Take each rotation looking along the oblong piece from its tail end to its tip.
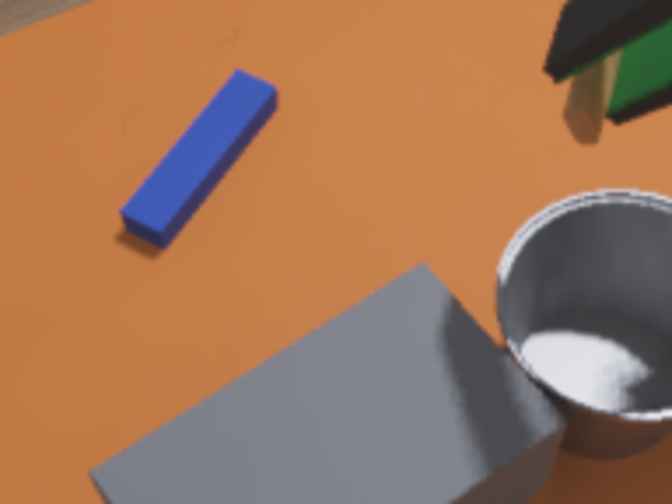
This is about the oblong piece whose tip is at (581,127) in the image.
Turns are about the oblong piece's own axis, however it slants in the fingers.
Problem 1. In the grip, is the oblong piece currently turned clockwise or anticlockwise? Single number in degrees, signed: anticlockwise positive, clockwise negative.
29

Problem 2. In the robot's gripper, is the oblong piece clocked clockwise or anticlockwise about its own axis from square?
anticlockwise

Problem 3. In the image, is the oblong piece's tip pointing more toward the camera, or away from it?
toward
